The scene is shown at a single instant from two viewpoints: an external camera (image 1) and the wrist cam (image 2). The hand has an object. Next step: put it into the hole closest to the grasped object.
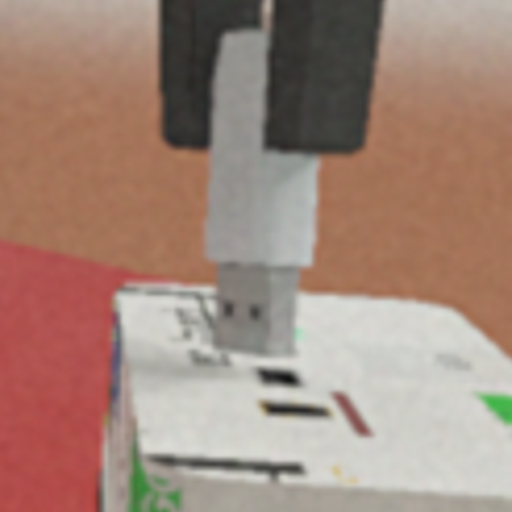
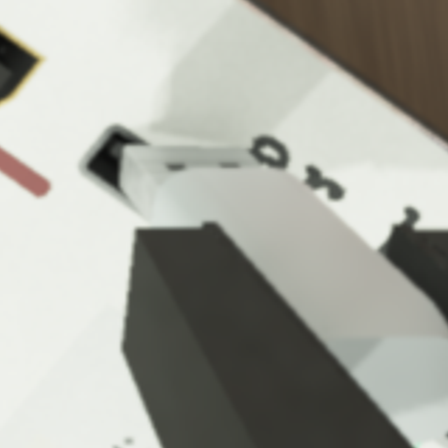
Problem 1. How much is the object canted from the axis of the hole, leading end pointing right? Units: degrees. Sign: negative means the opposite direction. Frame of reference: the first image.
1
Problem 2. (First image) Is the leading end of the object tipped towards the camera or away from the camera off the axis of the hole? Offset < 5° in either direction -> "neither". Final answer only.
towards
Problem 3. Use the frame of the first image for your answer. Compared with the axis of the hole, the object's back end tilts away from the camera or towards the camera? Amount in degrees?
away, 6°
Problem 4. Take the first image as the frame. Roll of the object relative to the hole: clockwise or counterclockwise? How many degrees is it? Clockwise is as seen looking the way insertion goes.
counterclockwise, 34°
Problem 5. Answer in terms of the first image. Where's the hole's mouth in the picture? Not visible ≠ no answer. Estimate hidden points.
(278, 377)
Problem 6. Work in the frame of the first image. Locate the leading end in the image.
(252, 354)
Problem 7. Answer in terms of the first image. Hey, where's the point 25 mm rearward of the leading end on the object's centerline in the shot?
(263, 165)
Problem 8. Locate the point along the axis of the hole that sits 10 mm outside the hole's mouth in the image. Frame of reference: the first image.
(284, 302)
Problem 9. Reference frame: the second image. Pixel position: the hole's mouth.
(148, 182)
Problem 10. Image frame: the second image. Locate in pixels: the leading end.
(180, 166)
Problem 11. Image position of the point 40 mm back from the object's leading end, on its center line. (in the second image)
(368, 375)
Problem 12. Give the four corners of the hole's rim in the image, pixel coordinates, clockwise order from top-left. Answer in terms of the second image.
(114, 128), (213, 198), (181, 235), (82, 167)
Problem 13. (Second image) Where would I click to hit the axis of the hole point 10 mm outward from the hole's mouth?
(173, 219)
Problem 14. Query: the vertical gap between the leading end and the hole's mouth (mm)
2.7 mm
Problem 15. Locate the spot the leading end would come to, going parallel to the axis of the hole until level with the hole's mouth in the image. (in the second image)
(173, 157)
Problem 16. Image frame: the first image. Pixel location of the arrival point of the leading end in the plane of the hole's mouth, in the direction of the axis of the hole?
(251, 375)
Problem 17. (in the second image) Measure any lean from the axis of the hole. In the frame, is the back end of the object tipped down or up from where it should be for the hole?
down
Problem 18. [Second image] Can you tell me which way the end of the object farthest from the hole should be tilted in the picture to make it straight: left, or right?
Left
